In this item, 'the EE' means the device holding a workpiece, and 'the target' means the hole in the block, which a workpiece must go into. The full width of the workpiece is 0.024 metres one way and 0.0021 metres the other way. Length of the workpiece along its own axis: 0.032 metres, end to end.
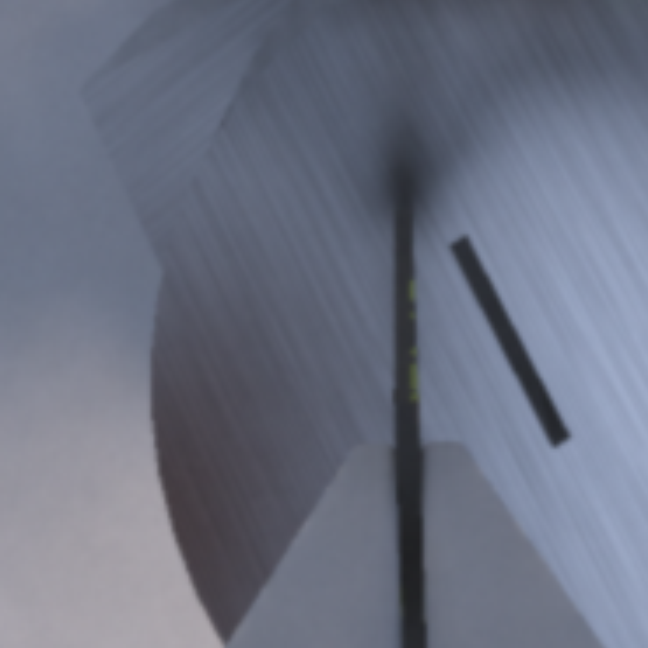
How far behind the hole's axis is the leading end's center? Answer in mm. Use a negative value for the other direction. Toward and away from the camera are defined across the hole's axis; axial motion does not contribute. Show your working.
Leading end at (407, 321), hole at (509, 340)
Gap along the axis ≈ 1.4 mm
Pushed straight in, it lands at (407, 313)
Its miss has a component of 37.7 px toward the viewer
Scale that way ≈ 9.46 px/mm
Offset = 37.7 / 9.46 = 4.0 mm
=> -4.0
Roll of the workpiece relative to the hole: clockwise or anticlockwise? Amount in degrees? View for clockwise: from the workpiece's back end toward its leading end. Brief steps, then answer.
Across its leading end, its midline runs from (398, 321) to (416, 320)
Matched to the hole, that would run from (399, 325) to (415, 316)
So it's rolled about 27° clockwise
=> Clockwise, 27 deg
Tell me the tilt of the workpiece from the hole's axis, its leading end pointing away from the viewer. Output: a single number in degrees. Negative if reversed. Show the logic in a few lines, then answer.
Leading end at (407, 321)
30 mm back along its center line: (411, 547)
If it were straight, that would be at (411, 547)
The difference has a component of 0.0 px away from the viewer
At about 13.81 px/mm, that's 0.0 / 13.81 = 0.0 mm
Its back end leans asin(0.0 / 30) = 0° that way
=> 0
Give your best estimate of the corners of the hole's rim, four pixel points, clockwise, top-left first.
(447, 245), (466, 233), (572, 437), (552, 449)
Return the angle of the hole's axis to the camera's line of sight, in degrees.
31 deg
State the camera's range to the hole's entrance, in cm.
13.5 cm
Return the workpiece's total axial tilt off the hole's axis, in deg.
0 deg
